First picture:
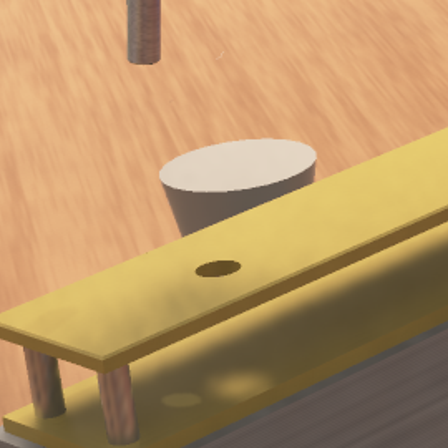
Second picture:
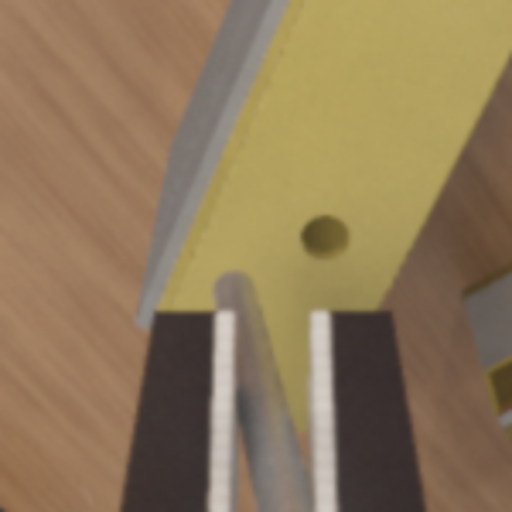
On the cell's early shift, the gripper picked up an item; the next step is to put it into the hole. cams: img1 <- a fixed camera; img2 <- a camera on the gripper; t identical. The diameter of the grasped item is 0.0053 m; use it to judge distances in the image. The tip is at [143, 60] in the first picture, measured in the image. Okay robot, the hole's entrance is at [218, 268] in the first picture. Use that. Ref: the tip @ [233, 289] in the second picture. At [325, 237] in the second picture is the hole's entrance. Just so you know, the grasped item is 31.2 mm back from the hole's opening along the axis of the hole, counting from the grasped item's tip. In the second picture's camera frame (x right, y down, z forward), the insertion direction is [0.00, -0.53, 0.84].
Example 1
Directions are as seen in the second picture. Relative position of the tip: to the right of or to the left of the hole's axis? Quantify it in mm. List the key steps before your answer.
Tip at [233, 289], hole at [325, 237]
Gap along the axis ≈ 31.2 mm
Pushed straight in, it lands at [239, 187]
Its miss has a component of 84.6 px to the left
Scale that way ≈ 6.85 px/mm
Offset = 84.6 / 6.85 = 12.4 mm
=> 12.4 mm left

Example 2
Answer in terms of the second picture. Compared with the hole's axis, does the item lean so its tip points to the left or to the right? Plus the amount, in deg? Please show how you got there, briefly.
Tip at [233, 289]
30 mm back along its center line: [264, 416]
If it were straight, that would be at [225, 429]
The difference has a component of 39.2 px to the right
At about 9.91 px/mm, that's 39.2 / 9.91 = 4.0 mm
Its tail end leans asin(4.0 / 30) = 8° that way, so its tip points to the left
=> 8° left

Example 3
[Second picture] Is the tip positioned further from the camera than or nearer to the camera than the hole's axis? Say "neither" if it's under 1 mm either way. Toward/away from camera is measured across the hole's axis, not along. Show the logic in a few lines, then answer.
The second picture: tip at [233, 289], hole at [325, 237]
The first picture: tip at [143, 60], hole at [218, 268]
Let g be the gap along the axis, d the offset away from the second picture's camera, and s the offset to the right in the second picture
s ≈ -12.4 mm
In the second picture it looks 5.2 mm out along the axis: 0.44 g + 0.9 d + 0.07 s = 5.2
In the first picture it looks 33.8 mm out along the axis: 0.94 g - 0.3 d - 0.16 s = 33.8
Solving: g = 31.1 mm, d = -8.5 mm
=> Nearer

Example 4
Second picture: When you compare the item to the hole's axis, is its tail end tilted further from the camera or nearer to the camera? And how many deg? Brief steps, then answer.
If it were straight, the item would be seen about 28° from end-on
It's seen about 26° from end-on
Its tail end leans 28 - 26 = 2° nearer to the camera, so its tip points further from the camera
=> 2° nearer
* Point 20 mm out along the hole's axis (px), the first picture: [201, 147]
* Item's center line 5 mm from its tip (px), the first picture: [143, 29]
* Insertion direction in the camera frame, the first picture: [0.13, 0.90, 0.41]
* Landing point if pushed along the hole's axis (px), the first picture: [171, 247]

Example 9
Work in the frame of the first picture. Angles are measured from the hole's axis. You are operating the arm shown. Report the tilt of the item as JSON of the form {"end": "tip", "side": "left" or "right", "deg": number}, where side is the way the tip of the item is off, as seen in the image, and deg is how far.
{"end": "tip", "side": "left", "deg": 8}

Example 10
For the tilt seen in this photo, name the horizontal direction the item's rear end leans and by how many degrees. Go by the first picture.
Right, 8°

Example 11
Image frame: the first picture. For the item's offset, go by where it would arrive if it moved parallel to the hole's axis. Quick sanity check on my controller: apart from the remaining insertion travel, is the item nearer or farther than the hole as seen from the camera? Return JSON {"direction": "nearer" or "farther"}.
{"direction": "farther"}
